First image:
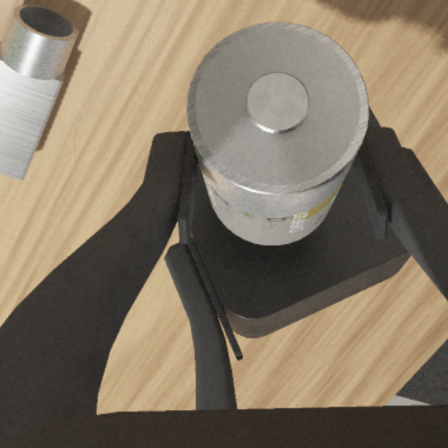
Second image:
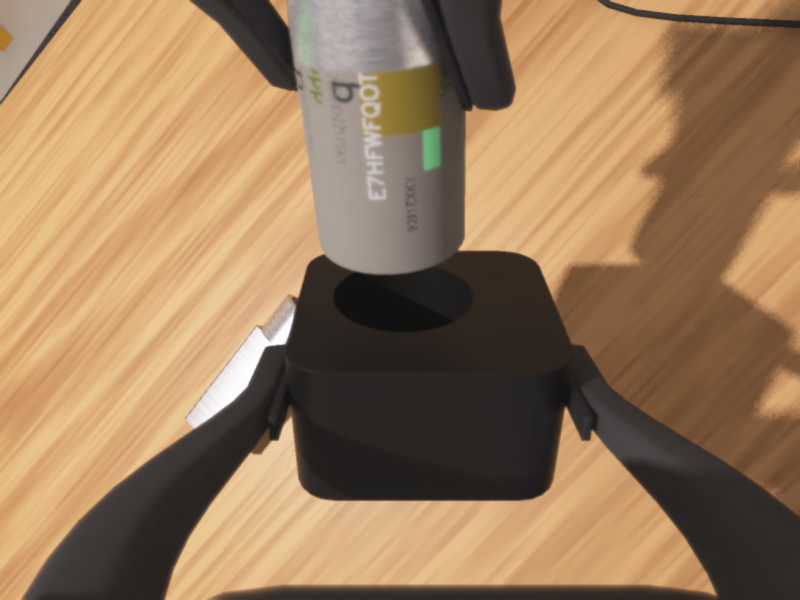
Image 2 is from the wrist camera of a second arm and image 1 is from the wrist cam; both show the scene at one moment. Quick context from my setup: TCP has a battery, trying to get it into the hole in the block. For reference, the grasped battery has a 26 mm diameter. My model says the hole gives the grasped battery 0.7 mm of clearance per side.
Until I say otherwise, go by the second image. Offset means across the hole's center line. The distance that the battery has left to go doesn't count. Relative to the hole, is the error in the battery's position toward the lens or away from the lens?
Toward the lens
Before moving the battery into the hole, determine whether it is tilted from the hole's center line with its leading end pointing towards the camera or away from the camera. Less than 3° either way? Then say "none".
Away
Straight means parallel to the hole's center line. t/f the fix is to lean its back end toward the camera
false
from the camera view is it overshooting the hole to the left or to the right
to the left
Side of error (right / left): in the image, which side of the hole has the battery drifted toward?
Left
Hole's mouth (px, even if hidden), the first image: x=271, y=184
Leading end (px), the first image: x=271, y=181
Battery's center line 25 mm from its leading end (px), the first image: x=273, y=150
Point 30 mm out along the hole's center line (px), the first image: x=274, y=132
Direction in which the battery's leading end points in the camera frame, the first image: [0.03, 0.31, 0.95]
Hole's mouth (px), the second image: x=403, y=294
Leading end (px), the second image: x=392, y=236
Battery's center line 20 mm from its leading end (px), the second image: x=385, y=128
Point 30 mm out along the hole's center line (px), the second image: x=403, y=142
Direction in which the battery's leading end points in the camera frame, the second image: [0.05, 0.81, 0.58]
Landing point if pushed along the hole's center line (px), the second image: x=392, y=303
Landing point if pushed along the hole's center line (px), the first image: x=270, y=202
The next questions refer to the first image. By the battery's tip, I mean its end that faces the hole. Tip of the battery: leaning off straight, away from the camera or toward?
Away
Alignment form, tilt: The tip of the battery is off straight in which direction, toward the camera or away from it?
The tip is off straight by 6° away from the camera.
